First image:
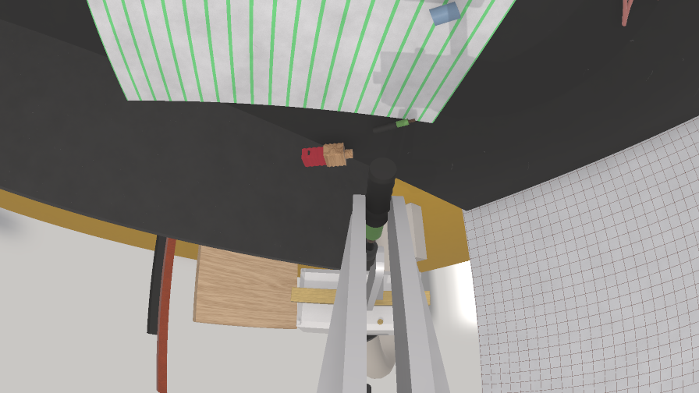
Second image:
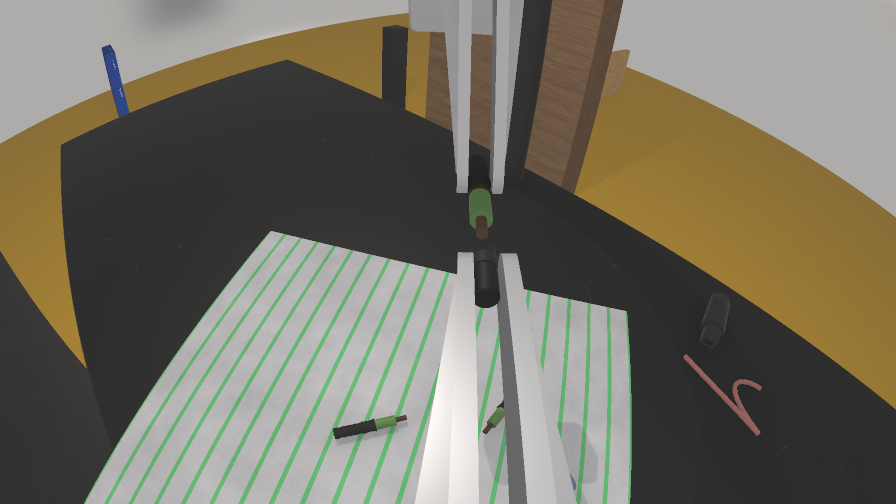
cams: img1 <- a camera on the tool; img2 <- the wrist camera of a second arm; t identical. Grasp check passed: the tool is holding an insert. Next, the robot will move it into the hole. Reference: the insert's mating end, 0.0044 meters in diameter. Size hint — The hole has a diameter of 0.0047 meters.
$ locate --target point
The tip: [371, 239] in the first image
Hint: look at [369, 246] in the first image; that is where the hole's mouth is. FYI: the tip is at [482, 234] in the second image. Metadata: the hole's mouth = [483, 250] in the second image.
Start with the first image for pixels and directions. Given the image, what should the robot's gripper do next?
It's lined up and straight, so slide it straight in.
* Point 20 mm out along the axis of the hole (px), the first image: [372, 231]
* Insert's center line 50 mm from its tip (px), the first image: [380, 186]
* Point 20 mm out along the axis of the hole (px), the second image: [481, 218]
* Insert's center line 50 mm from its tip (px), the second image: [478, 172]
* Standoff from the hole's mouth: 1.0 cm
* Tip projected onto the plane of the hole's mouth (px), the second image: [483, 251]
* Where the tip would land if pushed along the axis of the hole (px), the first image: [369, 246]
